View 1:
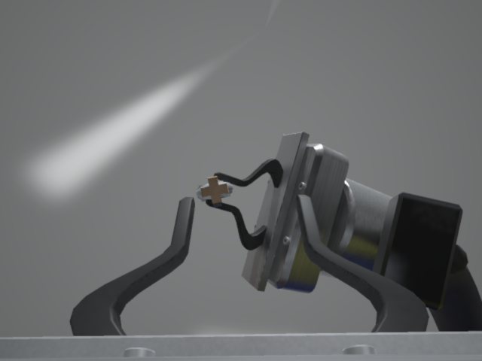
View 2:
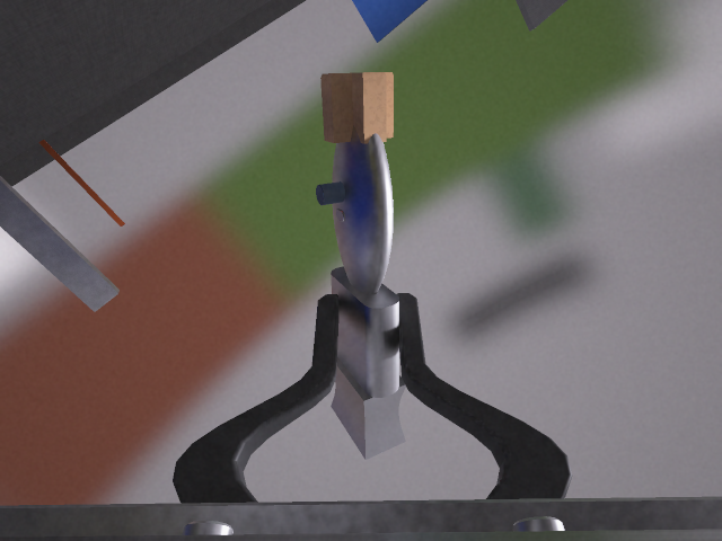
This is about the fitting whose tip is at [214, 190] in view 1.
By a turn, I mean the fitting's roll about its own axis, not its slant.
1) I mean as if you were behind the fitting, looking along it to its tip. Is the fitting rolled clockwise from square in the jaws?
yes
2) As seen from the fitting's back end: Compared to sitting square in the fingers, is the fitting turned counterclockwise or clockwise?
clockwise
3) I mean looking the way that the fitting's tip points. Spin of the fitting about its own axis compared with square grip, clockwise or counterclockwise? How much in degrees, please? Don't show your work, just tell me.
clockwise, 27.9°
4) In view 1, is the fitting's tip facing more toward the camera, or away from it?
toward
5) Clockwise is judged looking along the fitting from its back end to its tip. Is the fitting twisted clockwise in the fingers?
yes
